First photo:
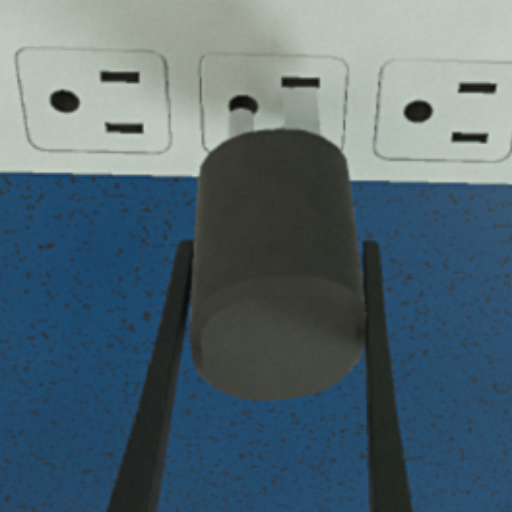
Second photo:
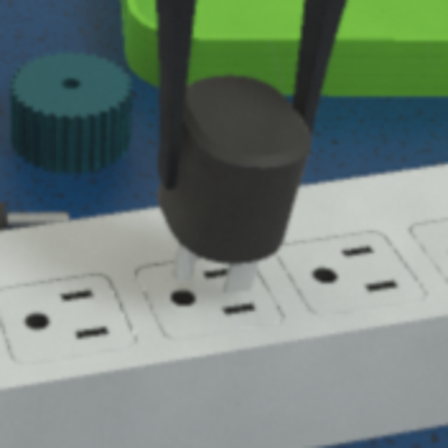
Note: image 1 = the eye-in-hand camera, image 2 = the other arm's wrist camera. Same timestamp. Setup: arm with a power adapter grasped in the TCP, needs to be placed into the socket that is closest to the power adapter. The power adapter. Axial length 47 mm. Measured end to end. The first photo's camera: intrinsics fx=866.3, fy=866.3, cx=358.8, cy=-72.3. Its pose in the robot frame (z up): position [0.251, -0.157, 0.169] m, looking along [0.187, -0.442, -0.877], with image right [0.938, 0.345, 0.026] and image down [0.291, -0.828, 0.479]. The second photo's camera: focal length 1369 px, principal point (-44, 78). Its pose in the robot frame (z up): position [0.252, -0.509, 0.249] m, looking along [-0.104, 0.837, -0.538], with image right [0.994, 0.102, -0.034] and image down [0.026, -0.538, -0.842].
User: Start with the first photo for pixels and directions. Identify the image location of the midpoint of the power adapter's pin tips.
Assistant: (272, 114)

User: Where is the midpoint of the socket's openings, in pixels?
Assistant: (273, 107)

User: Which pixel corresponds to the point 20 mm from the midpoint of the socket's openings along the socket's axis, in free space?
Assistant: (266, 182)

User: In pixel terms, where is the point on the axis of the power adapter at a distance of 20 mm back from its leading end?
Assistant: (274, 200)

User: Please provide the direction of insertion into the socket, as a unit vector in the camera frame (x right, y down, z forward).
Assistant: [-0.03, -0.48, 0.88]

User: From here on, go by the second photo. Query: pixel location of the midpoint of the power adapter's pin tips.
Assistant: (205, 273)

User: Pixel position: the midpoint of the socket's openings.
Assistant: (207, 294)

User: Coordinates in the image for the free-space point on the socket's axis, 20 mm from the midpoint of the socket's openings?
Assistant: (213, 226)

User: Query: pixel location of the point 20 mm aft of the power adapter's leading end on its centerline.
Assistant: (221, 208)

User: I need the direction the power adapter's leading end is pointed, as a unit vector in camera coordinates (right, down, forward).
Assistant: [-0.07, 0.80, 0.60]

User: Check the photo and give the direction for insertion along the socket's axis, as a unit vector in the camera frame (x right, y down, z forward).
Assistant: [0.03, 0.84, 0.54]

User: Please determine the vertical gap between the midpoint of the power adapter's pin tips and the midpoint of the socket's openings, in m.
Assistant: 0.0046 m

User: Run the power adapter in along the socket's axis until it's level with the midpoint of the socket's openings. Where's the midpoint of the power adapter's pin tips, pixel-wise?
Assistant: (204, 288)

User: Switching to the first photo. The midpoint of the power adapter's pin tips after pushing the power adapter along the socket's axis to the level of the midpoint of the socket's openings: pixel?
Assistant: (273, 98)

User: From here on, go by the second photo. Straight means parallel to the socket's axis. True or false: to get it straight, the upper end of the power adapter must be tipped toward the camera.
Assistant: False

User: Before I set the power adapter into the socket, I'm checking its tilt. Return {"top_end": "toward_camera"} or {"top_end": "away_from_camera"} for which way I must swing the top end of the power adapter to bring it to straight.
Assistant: {"top_end": "away_from_camera"}

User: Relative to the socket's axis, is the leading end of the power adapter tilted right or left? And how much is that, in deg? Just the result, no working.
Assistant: left, 6 deg

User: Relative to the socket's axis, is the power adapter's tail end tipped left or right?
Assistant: right

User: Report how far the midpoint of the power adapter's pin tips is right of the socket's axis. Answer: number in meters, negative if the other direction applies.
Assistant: -0.0008

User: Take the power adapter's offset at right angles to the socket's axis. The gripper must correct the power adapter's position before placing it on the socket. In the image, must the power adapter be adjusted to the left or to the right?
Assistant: To the right

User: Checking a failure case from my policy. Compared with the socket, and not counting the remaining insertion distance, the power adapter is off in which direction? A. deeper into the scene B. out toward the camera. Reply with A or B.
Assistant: A
